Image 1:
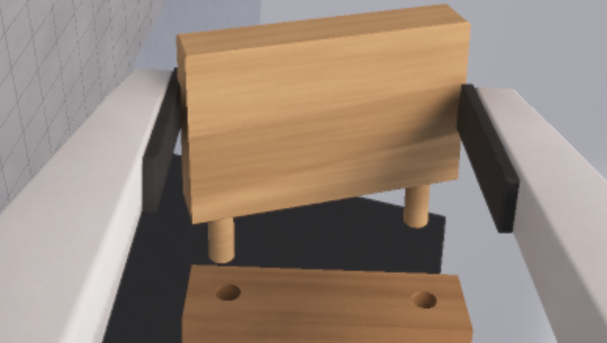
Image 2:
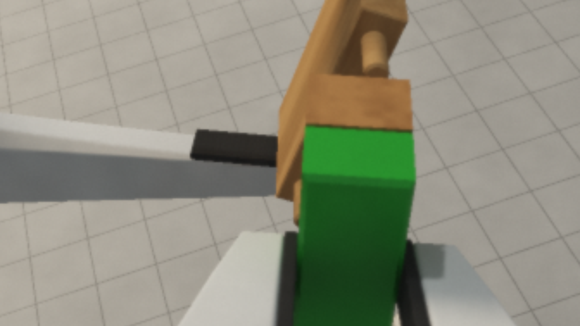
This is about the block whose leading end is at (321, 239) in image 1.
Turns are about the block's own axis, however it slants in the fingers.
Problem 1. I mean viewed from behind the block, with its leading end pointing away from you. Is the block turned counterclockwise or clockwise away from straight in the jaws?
counterclockwise
